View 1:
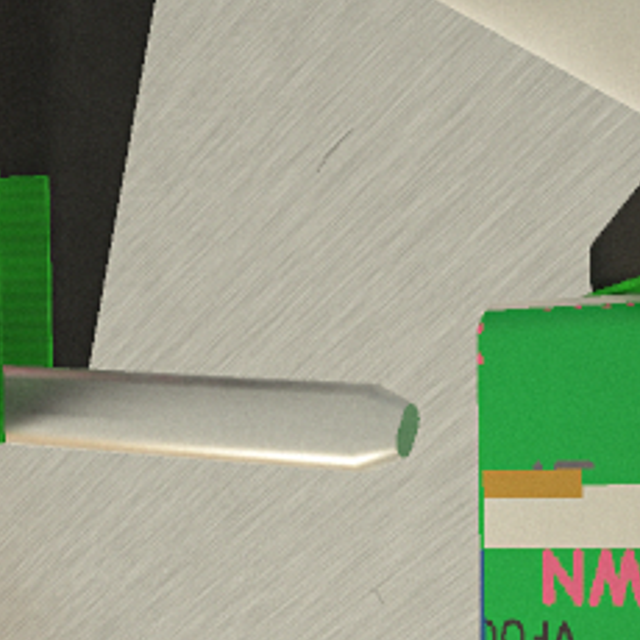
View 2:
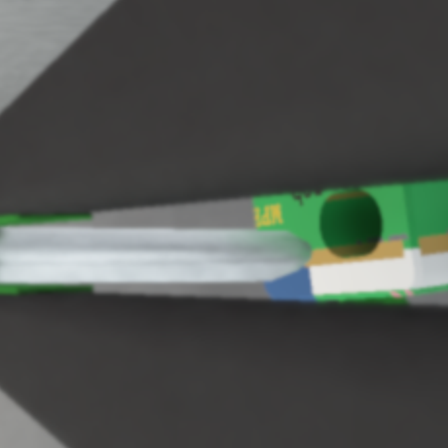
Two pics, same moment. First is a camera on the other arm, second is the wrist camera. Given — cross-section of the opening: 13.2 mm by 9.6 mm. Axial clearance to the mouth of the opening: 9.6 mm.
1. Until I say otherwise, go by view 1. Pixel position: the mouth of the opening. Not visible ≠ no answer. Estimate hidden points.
(517, 438)
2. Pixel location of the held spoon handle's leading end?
(407, 430)
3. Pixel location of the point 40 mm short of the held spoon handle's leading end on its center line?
(81, 409)
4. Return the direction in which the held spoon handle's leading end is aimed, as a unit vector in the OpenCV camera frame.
[0.88, 0.09, -0.47]
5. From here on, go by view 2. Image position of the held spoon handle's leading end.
(299, 256)
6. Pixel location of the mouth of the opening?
(349, 224)
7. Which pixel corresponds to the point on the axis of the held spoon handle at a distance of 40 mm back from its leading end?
(47, 255)
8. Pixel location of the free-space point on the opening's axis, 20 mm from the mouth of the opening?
(227, 239)
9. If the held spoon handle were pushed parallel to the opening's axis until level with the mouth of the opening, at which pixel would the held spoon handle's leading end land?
(357, 248)
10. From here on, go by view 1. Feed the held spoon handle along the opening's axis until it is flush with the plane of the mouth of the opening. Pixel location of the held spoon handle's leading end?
(503, 428)
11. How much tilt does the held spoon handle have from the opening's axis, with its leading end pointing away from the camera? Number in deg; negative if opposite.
-7
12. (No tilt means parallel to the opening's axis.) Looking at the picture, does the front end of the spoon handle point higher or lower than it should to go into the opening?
lower
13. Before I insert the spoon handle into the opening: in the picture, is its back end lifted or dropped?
Lifted
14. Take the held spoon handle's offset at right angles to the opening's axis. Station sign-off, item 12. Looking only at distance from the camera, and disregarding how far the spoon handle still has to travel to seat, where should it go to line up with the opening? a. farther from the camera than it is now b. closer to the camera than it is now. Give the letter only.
a
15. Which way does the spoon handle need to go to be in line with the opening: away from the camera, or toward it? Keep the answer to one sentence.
It needs to go away from the camera.
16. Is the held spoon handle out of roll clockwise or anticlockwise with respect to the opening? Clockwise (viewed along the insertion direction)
anticlockwise
